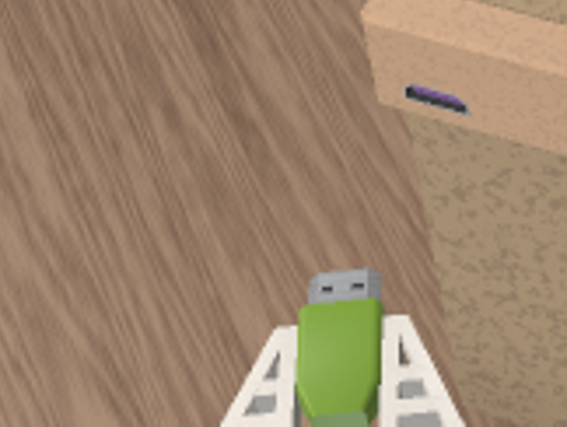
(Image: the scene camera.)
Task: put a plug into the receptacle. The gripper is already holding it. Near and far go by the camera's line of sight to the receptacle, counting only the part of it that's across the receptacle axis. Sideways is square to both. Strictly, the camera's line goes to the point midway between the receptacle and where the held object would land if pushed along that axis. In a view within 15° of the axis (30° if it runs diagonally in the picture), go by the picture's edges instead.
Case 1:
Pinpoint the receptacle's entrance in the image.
[435, 98]
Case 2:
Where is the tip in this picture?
[345, 276]
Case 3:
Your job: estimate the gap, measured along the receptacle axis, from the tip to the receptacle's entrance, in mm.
45.7
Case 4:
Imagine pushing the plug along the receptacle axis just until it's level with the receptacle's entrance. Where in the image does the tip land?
[446, 106]
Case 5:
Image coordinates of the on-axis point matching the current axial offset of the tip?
[334, 268]
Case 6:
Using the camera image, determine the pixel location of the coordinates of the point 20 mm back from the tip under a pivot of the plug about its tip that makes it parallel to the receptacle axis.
[296, 357]
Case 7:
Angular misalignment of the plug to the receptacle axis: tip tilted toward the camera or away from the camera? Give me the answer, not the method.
away
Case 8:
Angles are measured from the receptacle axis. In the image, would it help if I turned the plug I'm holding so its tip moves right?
Yes
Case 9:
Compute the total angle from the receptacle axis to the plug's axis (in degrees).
26
